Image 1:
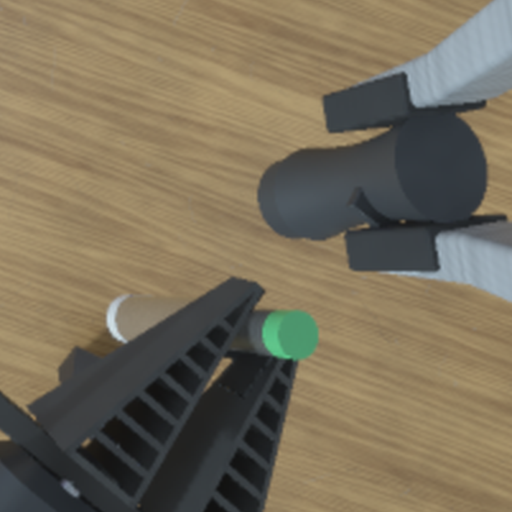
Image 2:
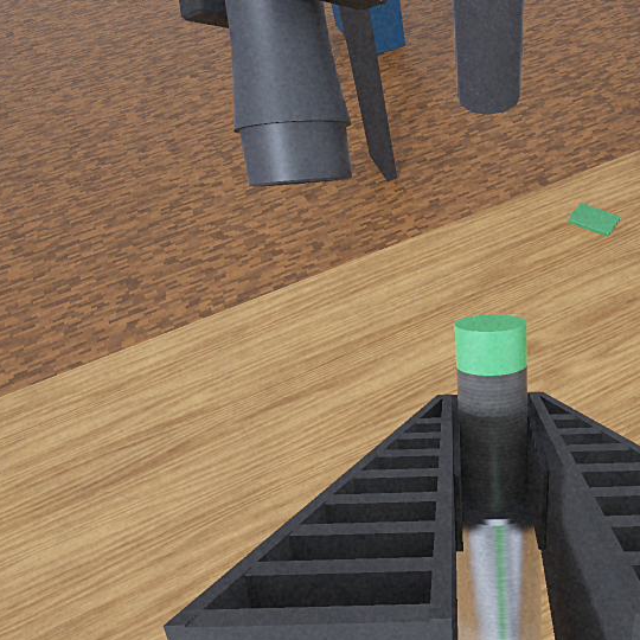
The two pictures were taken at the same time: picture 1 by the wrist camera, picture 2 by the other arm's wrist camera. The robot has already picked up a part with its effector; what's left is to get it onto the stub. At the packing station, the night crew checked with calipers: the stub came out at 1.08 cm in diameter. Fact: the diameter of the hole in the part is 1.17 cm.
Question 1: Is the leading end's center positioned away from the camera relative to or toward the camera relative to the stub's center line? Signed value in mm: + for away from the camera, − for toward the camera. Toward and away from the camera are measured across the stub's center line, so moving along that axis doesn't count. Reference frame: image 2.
15.7

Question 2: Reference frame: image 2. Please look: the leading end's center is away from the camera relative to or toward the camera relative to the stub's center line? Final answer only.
away

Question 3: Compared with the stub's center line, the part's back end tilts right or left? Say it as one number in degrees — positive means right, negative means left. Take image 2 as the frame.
-2

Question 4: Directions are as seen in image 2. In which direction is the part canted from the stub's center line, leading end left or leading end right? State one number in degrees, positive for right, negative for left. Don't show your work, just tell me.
2

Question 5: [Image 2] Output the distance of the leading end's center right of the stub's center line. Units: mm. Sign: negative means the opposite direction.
-27.6

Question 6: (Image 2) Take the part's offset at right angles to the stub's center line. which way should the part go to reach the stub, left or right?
right
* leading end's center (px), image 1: (291, 198)
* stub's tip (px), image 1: (298, 334)
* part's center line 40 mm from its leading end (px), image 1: (427, 168)
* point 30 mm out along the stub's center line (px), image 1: (386, 343)
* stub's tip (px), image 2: (490, 322)
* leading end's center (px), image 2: (301, 182)
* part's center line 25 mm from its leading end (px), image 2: (276, 7)
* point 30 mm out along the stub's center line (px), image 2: (485, 106)
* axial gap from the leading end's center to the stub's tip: 21.3 mm
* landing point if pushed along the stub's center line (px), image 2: (316, 312)
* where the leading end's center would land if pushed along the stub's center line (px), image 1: (238, 207)

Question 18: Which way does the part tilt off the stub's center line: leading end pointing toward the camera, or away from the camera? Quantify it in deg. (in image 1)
away, 1°

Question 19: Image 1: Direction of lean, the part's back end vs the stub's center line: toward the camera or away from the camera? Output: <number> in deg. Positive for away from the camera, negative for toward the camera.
-1

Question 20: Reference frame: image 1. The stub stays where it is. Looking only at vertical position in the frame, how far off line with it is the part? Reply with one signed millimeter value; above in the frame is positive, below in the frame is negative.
+28.5 mm

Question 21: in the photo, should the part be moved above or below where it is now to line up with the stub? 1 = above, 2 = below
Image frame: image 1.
2
